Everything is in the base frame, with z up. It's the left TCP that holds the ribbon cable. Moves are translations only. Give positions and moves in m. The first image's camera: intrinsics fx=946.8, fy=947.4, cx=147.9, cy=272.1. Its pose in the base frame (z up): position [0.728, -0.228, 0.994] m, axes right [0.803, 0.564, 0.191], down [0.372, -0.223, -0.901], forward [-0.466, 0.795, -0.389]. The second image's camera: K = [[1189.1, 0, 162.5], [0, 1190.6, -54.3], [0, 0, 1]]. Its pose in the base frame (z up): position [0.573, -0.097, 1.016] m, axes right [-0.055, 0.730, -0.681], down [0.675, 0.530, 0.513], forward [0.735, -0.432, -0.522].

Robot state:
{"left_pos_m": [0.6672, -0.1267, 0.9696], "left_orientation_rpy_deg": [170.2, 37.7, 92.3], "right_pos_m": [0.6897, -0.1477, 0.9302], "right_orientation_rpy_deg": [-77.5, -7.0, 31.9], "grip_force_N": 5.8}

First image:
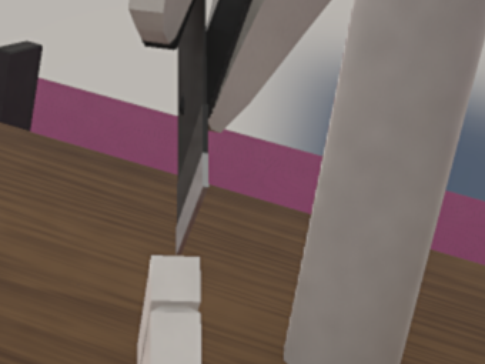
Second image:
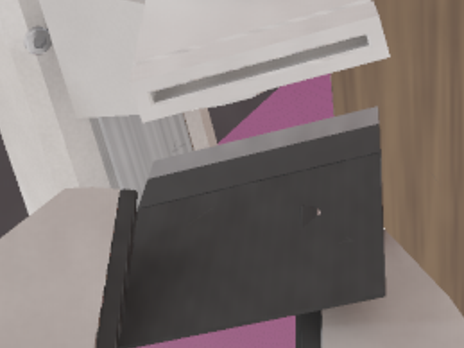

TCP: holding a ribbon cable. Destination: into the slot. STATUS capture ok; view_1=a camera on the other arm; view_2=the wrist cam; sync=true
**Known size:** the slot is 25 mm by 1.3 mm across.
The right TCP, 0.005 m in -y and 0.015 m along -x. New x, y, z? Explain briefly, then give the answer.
Now at [0.6897, -0.1477, 0.9302]
Move by [-0.0150, -0.0050, 0.0000]
x: 0.6897 - 0.0150 = 0.6747
y: -0.1477 - 0.0050 = -0.1527
z: 0.9302 + 0.0000 = 0.9302
Answer: [0.6747, -0.1527, 0.9302]

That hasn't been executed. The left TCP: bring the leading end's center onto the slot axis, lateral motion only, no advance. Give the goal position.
[0.6646, -0.1282, 0.9687]
